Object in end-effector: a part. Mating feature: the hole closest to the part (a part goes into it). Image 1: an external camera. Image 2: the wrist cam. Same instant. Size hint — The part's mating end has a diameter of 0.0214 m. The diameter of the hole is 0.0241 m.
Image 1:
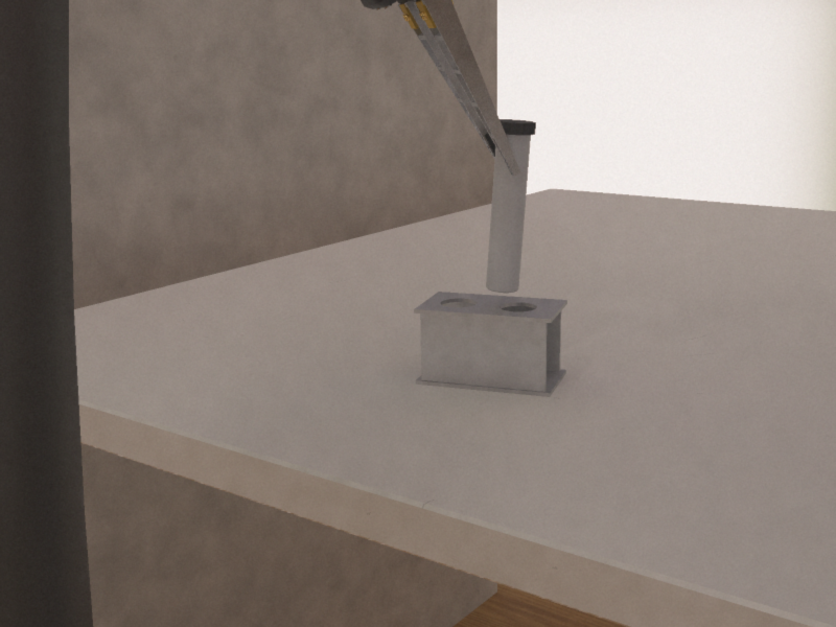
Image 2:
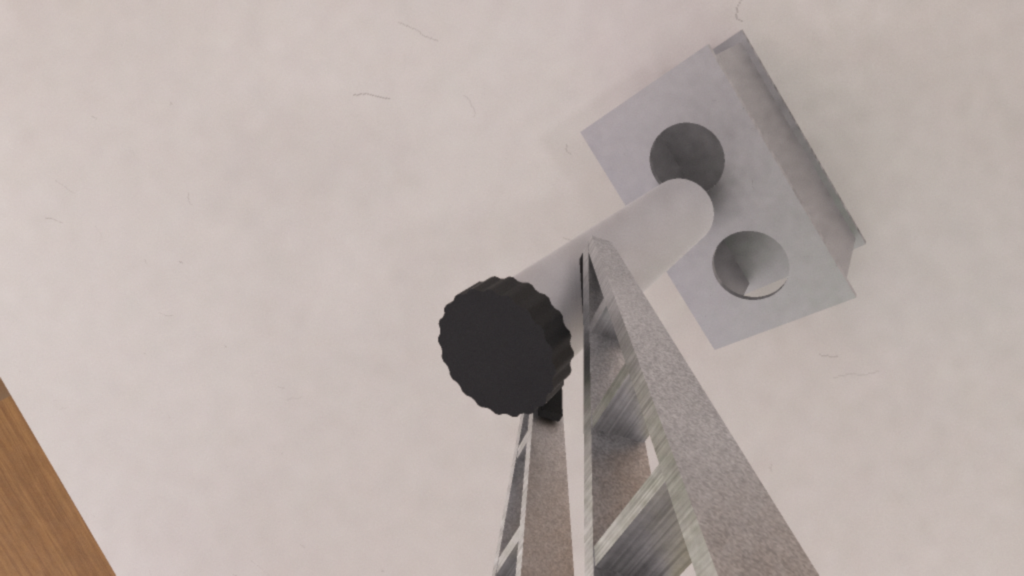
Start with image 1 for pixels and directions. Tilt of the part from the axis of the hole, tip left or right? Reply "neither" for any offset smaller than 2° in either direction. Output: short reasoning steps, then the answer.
Tip at (502, 289)
50 mm back along its center line: (507, 212)
If it were straight, that would be at (502, 212)
The difference has a component of 5.7 px right
At about 1.58 px/mm, that's 5.7 / 1.58 = 3.6 mm
Its back end leans asin(3.6 / 50) = 4° that way, so its tip points left
So: left
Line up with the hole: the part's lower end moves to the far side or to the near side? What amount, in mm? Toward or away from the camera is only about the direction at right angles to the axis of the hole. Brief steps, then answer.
Image 1: tip at (502, 289), hole at (518, 307)
Image 2: tip at (680, 211), hole at (686, 160)
Let g be the gap along the axis, d the offset away from image 1's camera, and s the offset to the right in image 1
s ≈ -10.3 mm
In image 1 it looks 11.4 mm out along the axis: 0.97 g + 0.25 d = 11.4
In image 2 it looks 11.4 mm out along the axis: 0.35 g + 0.94 d + 0.05 s = 11.4
Solving: g = 9.4 mm, d = 9.2 mm
So: near side, 9.2 mm
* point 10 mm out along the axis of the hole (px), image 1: (518, 291)
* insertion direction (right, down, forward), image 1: [0.02, 0.97, 0.26]
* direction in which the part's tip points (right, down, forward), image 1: [-0.05, 0.96, 0.26]
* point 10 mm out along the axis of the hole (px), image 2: (677, 168)
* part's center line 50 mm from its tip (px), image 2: (616, 260)
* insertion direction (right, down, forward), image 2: [0.47, -0.39, 0.79]
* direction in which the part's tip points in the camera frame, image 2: [0.52, -0.34, 0.78]
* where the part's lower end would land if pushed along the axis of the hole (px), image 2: (688, 202)
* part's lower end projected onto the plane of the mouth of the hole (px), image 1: (502, 303)
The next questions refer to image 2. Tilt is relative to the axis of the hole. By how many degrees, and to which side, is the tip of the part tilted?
3° to the right
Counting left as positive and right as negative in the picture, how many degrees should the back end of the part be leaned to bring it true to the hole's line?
-3°
